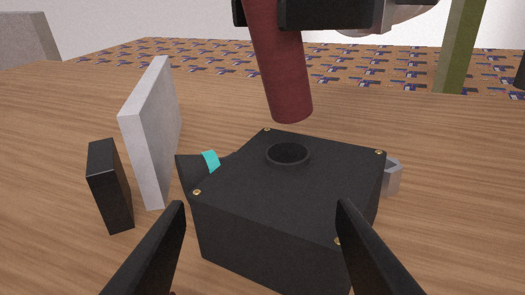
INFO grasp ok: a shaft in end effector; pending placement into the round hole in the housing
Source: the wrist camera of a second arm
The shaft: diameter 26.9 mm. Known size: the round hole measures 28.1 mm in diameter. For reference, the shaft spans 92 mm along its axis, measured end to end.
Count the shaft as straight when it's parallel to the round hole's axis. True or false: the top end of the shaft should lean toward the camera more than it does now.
False
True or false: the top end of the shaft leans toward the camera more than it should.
True
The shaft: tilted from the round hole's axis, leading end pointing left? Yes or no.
No
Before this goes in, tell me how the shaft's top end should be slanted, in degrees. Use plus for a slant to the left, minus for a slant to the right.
-10°
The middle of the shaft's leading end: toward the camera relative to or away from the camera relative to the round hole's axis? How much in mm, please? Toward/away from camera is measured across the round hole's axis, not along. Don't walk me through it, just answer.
Toward, 4.1 mm
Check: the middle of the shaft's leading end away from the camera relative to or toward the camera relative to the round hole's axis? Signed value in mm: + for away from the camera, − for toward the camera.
-4.1
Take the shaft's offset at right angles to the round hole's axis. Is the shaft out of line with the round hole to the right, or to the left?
right
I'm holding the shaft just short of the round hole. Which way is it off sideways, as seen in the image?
Right.
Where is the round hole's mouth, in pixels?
(287, 152)
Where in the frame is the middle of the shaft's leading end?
(292, 111)
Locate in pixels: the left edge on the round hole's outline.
(267, 152)
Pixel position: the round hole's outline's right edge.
(307, 151)
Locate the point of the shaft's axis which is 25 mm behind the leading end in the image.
(284, 76)
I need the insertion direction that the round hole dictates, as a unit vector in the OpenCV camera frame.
[0.06, 0.86, 0.50]
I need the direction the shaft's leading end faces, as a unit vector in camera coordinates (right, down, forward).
[0.23, 0.76, 0.60]
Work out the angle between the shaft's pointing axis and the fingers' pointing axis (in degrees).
102 degrees
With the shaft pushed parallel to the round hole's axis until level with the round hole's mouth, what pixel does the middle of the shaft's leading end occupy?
(292, 155)
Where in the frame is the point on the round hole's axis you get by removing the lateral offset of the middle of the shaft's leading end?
(286, 109)
